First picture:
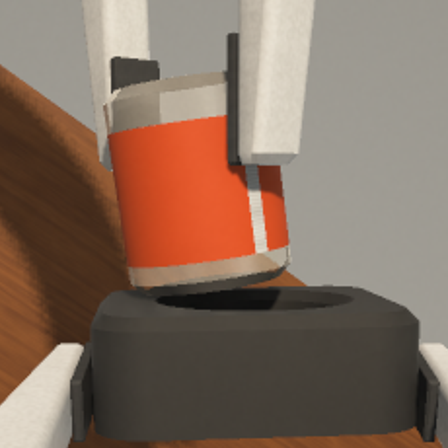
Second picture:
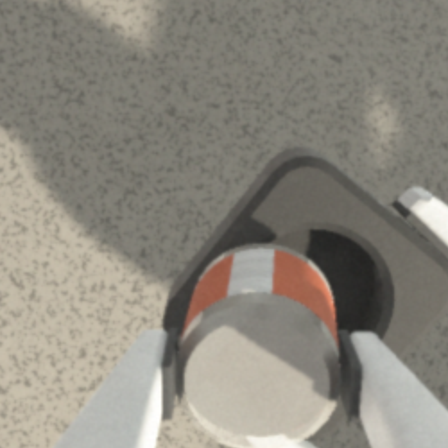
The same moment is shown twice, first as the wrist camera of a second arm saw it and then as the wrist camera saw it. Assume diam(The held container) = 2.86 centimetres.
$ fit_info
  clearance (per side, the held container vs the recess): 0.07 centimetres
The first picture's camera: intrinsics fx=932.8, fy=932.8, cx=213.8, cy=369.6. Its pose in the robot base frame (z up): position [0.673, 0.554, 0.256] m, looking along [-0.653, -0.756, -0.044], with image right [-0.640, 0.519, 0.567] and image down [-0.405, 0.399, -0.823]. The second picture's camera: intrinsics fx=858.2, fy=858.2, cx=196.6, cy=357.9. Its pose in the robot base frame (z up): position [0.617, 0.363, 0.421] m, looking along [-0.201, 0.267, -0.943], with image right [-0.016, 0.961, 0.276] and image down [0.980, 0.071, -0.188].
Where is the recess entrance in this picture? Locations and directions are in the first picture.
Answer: [254, 299]
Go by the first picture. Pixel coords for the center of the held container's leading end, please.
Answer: [212, 283]
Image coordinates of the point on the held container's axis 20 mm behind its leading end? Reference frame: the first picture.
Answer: [196, 168]
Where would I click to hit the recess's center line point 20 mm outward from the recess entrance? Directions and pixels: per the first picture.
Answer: [253, 178]
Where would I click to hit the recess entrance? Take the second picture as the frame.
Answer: [312, 302]
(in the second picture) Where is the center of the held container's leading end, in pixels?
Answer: [262, 307]
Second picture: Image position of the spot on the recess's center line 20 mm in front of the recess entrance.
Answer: [321, 333]
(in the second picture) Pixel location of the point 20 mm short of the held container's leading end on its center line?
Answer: [259, 349]
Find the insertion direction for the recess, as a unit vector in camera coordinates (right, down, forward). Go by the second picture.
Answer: [0.03, -0.34, 0.94]
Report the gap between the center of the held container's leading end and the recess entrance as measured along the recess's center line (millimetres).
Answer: 2.1 mm
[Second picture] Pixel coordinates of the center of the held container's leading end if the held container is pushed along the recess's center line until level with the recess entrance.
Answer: [261, 304]
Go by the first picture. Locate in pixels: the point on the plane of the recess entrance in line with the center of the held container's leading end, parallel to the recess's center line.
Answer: [212, 294]
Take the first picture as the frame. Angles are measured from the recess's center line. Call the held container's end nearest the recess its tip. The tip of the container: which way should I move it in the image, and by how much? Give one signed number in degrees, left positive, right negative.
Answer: 7°
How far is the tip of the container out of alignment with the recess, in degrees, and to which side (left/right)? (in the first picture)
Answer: 7 degrees, right
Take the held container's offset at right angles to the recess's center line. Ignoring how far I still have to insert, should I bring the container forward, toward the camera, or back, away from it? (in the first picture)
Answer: I should bring it forward.
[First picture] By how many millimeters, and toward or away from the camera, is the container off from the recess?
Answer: 7.3 mm away from the camera.
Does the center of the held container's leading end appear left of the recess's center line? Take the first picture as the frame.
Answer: yes
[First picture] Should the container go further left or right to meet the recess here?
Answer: right
